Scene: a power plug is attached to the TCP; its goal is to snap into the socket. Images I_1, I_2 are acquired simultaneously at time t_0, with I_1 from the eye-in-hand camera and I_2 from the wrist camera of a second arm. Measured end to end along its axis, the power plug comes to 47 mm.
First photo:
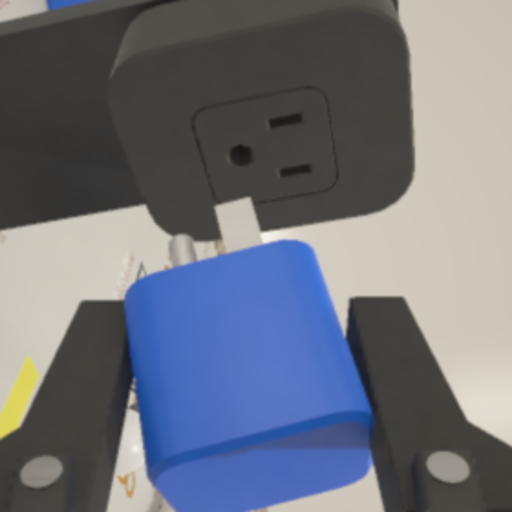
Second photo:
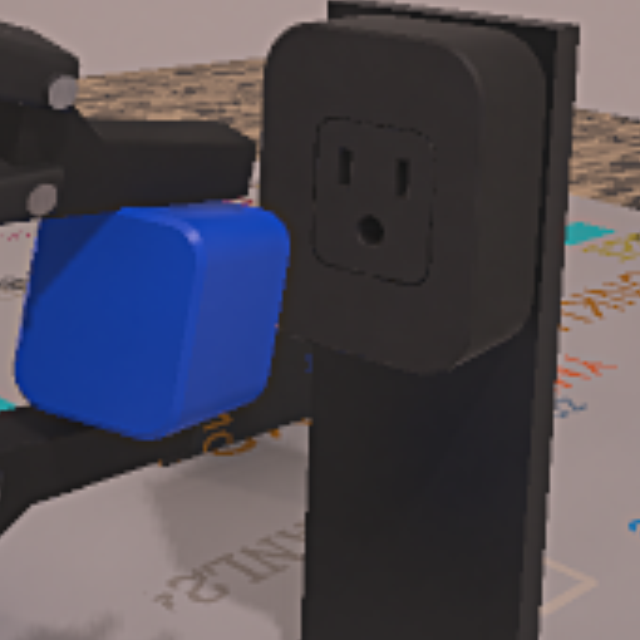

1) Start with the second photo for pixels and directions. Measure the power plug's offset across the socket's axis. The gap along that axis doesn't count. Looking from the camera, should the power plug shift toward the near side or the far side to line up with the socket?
Near side

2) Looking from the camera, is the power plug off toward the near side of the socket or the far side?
Far side

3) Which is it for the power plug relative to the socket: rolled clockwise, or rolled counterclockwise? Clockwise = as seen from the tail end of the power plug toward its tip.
clockwise

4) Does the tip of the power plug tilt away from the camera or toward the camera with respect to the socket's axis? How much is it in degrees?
away, 15.8°

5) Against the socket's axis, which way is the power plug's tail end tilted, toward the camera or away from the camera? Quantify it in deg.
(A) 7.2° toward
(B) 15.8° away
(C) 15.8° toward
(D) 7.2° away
C

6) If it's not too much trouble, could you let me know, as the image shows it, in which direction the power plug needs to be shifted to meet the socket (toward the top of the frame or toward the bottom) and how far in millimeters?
Toward the top of the frame, 7 mm

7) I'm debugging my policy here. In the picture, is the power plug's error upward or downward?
Downward

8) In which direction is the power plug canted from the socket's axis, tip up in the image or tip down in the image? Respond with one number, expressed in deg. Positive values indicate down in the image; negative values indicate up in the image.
3.4

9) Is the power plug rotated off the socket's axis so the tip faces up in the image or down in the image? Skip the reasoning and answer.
down
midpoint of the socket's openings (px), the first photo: [266, 151]
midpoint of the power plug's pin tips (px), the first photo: [211, 233]
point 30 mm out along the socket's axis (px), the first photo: [269, 237]
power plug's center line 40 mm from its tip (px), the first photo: [259, 433]
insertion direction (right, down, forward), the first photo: [0.02, -0.69, 0.72]
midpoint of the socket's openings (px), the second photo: [371, 200]
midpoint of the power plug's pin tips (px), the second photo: [245, 285]
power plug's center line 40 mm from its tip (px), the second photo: [128, 311]
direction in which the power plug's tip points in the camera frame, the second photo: [0.36, 0.07, 0.93]
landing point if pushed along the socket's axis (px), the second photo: [349, 248]
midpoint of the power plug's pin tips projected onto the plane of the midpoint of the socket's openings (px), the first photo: [217, 142]

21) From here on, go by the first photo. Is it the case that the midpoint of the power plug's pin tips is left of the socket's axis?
yes
